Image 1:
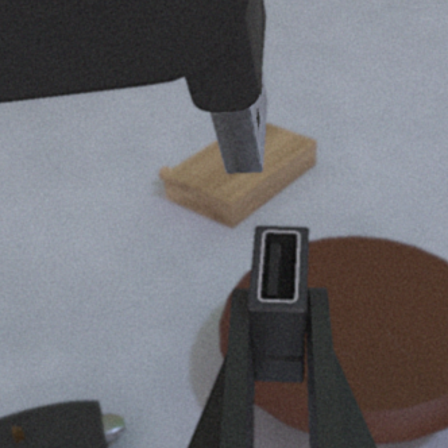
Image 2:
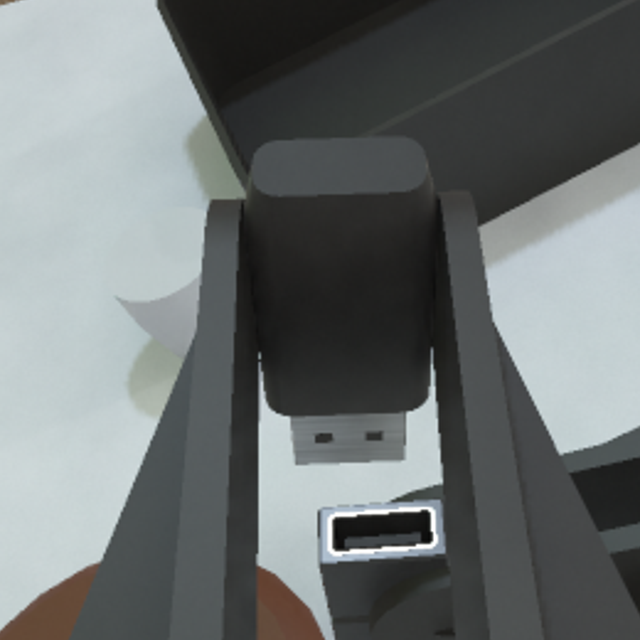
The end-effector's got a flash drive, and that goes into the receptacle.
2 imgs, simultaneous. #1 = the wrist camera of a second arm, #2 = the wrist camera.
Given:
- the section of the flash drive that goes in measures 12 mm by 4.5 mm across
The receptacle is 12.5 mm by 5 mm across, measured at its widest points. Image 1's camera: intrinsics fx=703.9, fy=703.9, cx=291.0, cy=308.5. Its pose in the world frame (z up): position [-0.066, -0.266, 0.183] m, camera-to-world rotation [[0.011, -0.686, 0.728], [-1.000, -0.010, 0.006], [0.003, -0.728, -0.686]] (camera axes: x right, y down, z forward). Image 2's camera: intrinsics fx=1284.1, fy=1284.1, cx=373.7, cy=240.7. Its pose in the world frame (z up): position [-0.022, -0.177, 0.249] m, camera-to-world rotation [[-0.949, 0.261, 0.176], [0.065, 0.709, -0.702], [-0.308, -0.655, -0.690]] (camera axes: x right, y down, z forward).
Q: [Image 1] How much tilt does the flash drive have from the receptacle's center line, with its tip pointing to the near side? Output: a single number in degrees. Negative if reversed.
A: -4
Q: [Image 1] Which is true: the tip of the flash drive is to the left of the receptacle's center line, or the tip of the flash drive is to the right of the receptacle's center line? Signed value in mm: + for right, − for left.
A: -4
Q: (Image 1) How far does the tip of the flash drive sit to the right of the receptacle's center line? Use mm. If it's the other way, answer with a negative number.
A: -4
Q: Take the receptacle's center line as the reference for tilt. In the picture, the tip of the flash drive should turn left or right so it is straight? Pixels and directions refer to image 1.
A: left
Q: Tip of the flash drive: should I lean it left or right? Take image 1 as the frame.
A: Left.
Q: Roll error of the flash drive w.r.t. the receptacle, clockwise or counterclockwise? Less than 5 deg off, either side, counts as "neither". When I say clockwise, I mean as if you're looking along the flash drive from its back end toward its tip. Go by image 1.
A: neither
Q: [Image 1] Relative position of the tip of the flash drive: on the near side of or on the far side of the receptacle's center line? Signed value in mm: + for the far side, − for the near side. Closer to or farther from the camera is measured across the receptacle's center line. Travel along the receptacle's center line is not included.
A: 2
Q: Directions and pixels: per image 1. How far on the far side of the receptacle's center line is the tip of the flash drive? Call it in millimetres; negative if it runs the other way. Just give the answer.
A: 2
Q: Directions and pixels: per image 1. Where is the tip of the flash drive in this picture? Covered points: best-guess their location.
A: [247, 136]
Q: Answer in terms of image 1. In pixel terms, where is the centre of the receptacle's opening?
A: [279, 265]
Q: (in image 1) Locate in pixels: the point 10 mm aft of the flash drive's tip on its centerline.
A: [234, 73]
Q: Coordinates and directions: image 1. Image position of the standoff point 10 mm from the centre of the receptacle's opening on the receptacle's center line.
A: [278, 221]
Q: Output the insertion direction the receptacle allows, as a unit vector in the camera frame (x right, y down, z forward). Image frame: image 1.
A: [0.00, 0.55, 0.83]
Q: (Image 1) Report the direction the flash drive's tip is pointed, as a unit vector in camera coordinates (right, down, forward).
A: [0.10, 0.49, 0.87]
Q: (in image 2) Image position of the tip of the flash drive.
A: [349, 445]
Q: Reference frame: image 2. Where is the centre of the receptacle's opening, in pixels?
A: [381, 530]
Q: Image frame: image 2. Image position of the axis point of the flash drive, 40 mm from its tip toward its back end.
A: [340, 207]
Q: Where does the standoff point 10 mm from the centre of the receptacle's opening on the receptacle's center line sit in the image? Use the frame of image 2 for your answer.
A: [375, 485]
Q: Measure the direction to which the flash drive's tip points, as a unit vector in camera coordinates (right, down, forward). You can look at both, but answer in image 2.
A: [0.00, 0.63, 0.78]
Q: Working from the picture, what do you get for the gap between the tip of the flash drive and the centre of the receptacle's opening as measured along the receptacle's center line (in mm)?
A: 24 mm
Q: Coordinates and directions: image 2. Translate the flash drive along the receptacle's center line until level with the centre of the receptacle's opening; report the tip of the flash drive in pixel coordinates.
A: [367, 558]
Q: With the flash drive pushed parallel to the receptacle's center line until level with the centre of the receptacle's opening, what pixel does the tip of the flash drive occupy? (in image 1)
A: [255, 254]
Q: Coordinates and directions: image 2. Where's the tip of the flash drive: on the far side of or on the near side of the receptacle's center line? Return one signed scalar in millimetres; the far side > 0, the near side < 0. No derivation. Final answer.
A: -4
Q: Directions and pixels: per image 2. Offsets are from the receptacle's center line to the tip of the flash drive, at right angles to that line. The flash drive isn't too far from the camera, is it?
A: No, it isn't.
